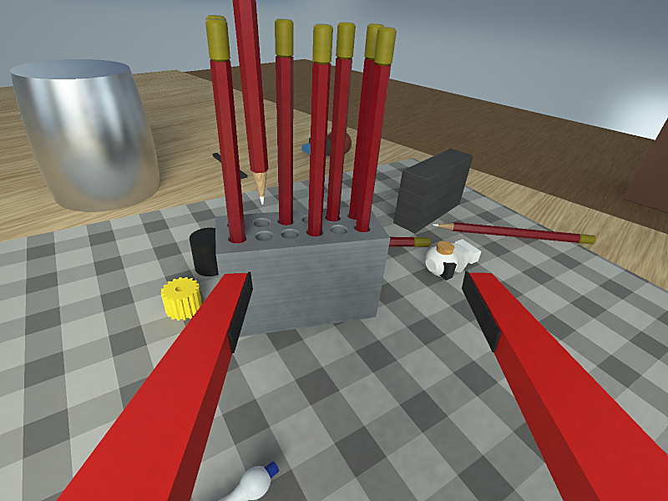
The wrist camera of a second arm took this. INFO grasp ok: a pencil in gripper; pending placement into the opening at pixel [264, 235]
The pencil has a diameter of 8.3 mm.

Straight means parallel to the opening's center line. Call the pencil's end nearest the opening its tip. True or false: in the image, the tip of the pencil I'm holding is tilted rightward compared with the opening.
True
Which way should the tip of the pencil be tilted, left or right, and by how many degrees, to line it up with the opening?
Left, 2 degrees
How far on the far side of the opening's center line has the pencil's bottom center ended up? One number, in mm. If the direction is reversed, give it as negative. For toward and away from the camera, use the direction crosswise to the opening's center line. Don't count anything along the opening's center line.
-10.7
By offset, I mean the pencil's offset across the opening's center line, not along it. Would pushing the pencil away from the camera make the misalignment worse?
No
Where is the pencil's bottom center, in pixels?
(262, 203)
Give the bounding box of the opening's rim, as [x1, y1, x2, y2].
[255, 231, 272, 240]
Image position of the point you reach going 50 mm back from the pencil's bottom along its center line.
(253, 98)
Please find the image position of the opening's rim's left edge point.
(255, 236)
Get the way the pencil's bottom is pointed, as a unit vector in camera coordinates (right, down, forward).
[-0.04, 0.80, 0.60]
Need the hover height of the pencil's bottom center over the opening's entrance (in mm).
25.7 mm
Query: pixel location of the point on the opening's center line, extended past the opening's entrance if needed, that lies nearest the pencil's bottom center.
(262, 193)
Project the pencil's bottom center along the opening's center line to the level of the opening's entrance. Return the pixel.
(264, 246)
